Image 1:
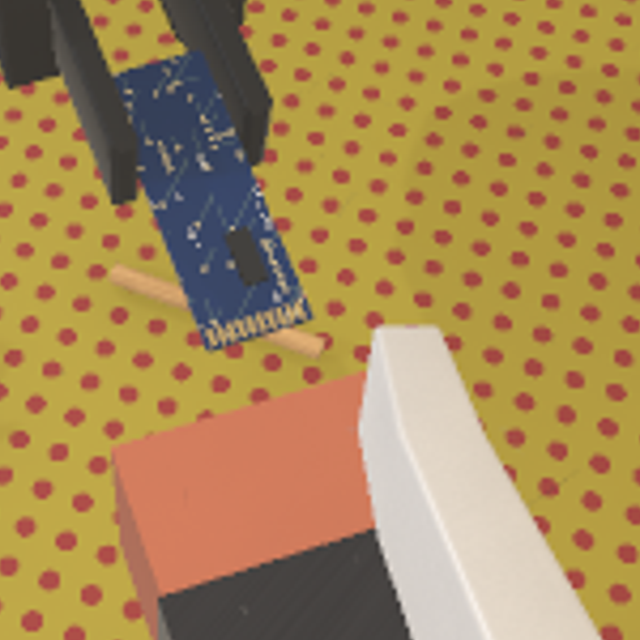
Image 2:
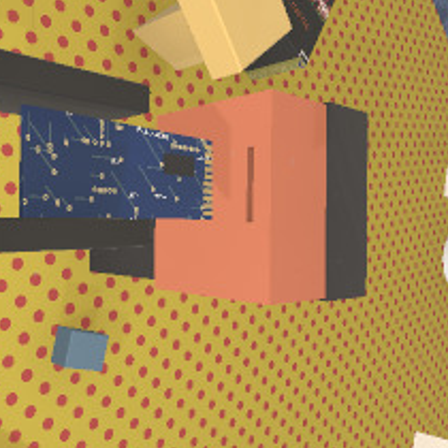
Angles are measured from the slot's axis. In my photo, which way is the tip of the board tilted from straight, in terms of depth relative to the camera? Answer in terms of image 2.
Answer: Away from the camera

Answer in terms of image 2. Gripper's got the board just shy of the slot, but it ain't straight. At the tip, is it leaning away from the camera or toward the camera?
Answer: Away
